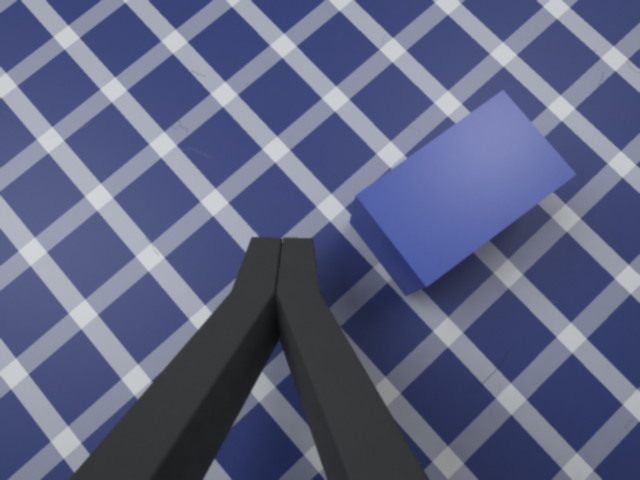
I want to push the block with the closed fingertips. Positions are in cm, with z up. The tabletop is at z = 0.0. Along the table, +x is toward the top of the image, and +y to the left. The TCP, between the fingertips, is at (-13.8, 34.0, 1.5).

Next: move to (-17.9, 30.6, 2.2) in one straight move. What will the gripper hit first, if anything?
Nothing
